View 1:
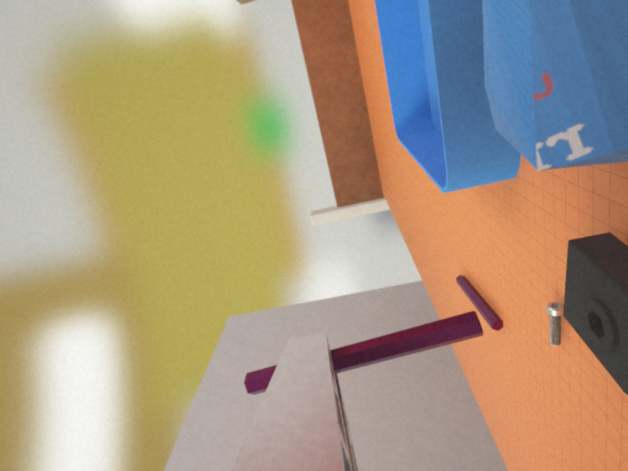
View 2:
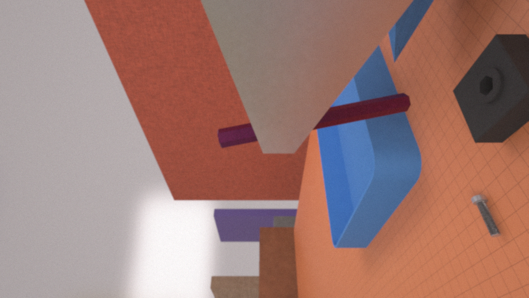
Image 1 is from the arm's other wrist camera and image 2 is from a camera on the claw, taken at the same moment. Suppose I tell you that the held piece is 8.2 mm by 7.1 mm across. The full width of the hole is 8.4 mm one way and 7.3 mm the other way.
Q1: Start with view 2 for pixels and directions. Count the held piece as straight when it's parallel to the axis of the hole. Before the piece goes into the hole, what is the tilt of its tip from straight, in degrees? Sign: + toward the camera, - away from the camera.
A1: -4°
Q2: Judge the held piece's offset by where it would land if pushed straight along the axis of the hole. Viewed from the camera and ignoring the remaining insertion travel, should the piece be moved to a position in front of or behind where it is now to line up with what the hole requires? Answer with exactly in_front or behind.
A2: in_front
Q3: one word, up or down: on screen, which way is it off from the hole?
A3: down
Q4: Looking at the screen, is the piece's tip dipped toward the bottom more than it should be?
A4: No
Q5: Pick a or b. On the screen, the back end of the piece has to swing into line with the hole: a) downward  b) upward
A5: b
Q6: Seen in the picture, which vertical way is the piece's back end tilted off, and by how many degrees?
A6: Down, 11°
